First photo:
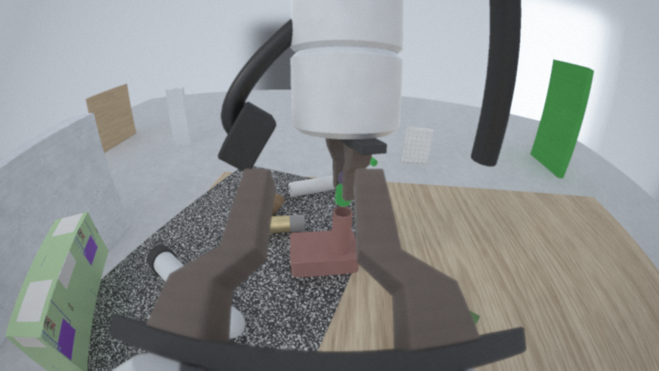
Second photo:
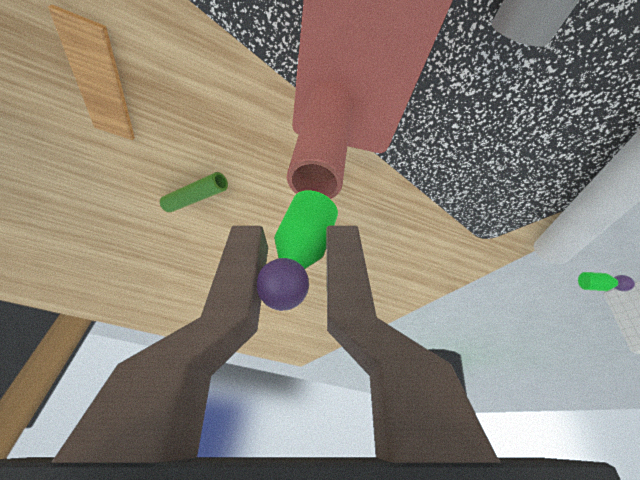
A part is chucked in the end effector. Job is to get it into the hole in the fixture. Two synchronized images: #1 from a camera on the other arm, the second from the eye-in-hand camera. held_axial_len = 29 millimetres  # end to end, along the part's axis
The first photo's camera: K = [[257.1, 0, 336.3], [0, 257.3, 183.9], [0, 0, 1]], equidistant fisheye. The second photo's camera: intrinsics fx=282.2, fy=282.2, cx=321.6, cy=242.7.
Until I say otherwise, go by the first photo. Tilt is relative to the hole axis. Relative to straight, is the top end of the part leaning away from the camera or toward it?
It leans 9 degrees toward the camera.
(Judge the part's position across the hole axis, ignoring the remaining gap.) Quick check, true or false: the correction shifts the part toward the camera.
True
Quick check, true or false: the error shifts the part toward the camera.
False
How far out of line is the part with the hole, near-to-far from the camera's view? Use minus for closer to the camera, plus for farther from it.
+1.6 mm
